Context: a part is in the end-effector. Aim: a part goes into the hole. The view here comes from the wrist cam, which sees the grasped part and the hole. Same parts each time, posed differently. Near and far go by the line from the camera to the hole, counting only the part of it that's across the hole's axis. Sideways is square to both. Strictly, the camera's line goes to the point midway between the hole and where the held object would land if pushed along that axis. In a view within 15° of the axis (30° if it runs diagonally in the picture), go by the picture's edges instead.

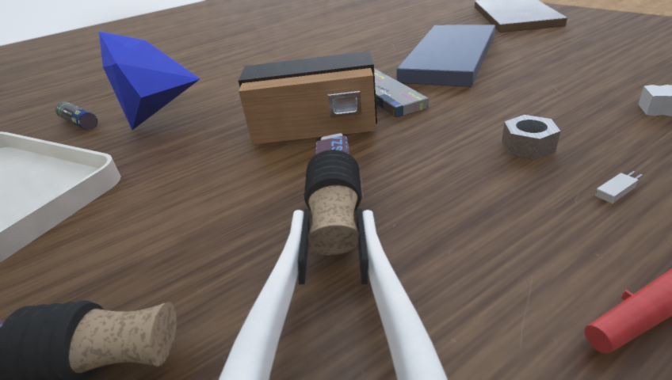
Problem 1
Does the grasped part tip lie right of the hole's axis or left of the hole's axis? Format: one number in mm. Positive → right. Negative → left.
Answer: -9.0
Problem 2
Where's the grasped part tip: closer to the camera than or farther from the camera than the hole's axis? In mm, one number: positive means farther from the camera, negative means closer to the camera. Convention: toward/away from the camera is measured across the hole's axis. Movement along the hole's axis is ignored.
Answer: +8.2
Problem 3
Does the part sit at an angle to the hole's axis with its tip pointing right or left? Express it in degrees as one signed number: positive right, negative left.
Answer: +1.5

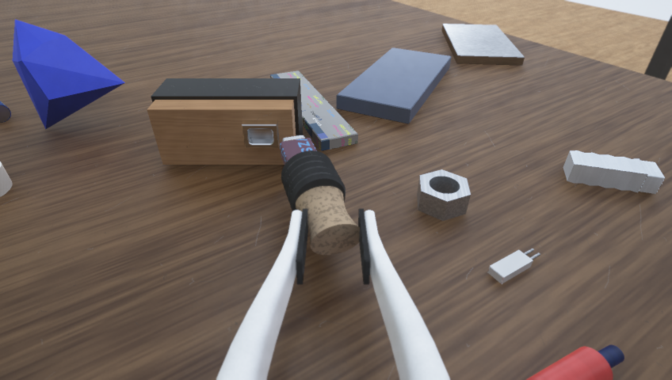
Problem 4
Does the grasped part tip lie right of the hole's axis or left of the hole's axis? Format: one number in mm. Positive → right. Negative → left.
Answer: +19.1
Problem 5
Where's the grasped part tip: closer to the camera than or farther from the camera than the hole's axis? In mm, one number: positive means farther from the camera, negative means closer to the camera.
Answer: -7.0
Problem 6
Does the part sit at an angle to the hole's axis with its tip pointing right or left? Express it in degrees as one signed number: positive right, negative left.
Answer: -16.6

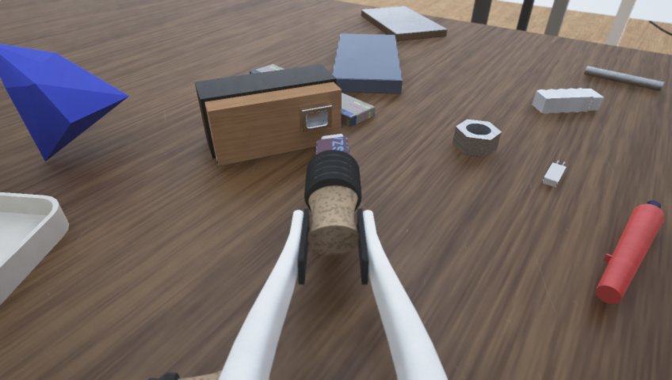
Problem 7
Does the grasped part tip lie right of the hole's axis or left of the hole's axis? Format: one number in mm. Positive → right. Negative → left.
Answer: -0.7
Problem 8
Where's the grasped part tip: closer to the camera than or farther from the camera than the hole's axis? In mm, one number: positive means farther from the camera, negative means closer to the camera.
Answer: -2.6
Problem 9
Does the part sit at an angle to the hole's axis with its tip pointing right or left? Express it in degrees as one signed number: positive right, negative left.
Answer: +18.1
